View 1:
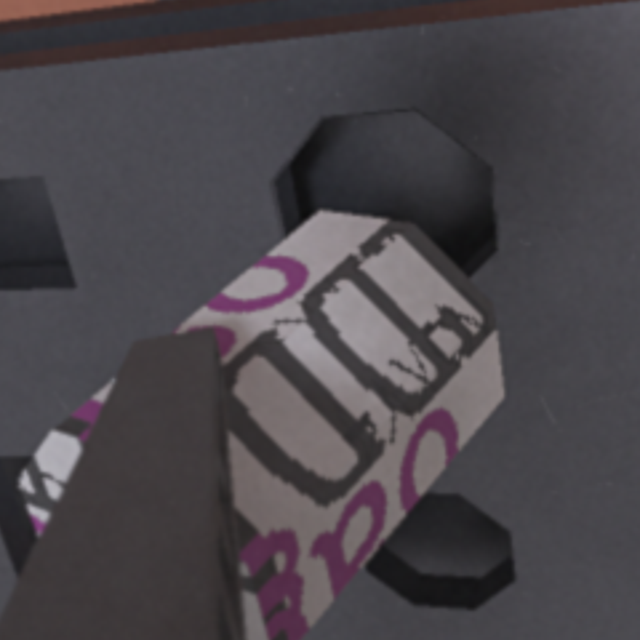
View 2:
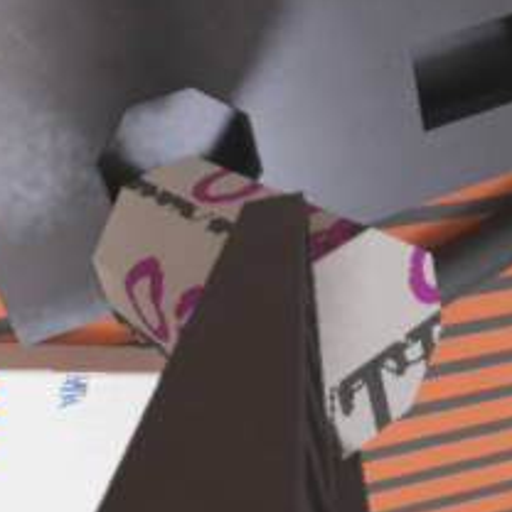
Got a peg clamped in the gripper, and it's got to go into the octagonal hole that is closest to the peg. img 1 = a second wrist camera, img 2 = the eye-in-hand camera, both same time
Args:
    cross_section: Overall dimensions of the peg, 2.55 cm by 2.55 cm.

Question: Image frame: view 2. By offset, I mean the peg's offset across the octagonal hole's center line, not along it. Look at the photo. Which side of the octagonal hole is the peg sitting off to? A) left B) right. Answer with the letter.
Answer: A
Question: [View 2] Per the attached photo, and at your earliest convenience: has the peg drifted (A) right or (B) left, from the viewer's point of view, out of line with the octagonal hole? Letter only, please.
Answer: B
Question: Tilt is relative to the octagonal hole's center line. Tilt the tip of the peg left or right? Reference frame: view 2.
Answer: Right
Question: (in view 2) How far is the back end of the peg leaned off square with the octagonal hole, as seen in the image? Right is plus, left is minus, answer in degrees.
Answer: 20°
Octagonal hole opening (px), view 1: (383, 217)
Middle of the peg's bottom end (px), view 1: (384, 328)
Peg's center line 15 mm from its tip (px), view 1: (301, 410)
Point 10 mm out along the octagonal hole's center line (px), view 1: (366, 257)
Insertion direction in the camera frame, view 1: [0.31, -0.52, 0.80]
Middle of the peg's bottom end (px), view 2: (181, 247)
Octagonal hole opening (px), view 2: (182, 167)
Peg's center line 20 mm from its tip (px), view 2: (261, 292)
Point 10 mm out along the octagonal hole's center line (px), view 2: (193, 190)
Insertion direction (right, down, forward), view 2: [-0.31, -0.38, 0.87]
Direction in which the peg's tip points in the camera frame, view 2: [-0.61, -0.23, 0.76]
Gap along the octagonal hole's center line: 26.2 mm
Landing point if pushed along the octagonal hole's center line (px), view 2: (153, 179)
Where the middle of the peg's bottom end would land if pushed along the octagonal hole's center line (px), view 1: (426, 212)
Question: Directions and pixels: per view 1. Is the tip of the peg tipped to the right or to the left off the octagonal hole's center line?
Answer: Right
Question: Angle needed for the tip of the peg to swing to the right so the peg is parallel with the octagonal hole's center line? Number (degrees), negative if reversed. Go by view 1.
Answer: -18
